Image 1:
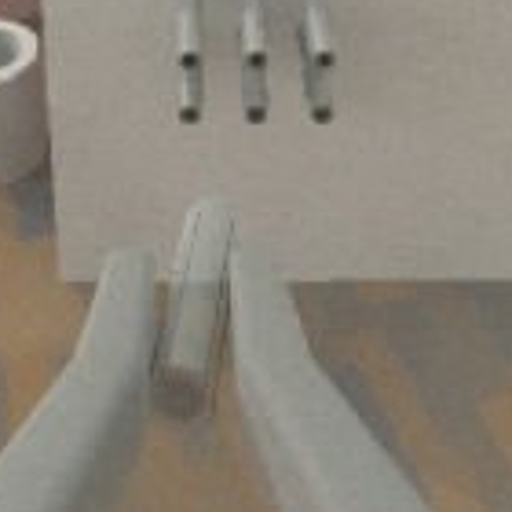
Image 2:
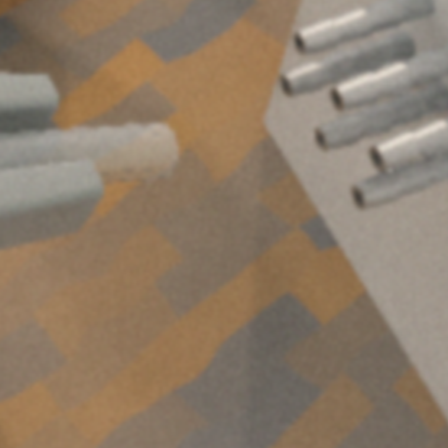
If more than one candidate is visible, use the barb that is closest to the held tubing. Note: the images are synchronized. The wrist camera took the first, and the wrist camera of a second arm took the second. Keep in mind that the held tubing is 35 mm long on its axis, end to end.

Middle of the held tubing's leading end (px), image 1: [215, 221]
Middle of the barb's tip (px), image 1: [190, 115]
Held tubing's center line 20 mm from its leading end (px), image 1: [197, 312]
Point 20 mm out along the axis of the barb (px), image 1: [190, 215]
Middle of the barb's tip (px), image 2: [286, 85]
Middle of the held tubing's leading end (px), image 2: [166, 150]
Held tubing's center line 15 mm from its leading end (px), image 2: [65, 157]
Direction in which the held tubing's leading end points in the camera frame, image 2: [0.93, -0.04, 0.37]
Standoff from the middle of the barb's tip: 21 mm
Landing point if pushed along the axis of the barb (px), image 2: [296, 105]
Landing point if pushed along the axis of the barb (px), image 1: [212, 117]

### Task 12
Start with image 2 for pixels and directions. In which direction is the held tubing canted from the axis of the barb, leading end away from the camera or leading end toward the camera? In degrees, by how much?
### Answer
10° away

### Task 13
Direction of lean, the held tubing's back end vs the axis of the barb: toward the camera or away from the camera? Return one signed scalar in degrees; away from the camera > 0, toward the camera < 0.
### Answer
-10

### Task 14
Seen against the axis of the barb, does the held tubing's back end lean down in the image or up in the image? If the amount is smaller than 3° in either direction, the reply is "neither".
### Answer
Up

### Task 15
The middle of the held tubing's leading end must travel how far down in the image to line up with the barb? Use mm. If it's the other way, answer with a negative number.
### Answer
-3

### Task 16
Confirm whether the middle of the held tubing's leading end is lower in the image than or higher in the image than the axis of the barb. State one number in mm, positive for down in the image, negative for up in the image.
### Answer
3

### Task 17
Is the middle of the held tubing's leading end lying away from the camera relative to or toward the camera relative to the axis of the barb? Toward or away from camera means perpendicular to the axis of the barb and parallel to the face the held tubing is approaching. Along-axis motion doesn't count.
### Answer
Toward

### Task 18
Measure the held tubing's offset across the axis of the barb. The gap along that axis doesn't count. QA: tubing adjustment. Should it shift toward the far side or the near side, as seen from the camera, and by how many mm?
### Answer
Far side, 1 mm
